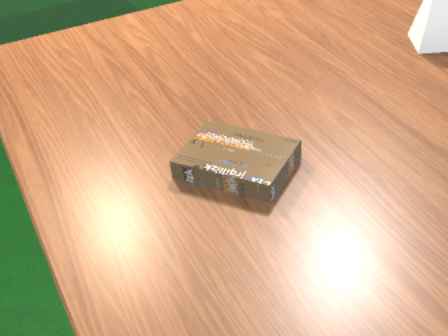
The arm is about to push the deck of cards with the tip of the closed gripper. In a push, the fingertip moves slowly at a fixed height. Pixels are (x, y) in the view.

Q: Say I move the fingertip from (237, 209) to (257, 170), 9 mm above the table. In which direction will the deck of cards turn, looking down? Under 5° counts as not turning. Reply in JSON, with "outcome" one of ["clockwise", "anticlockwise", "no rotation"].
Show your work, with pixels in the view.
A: In the view, it goes mostly up.
The center of mass is at (237, 159).
The push's line passes right of the center of mass.
Pushing up, right of the center of mass, turns it counterclockwise.
Answer: {"outcome": "anticlockwise"}
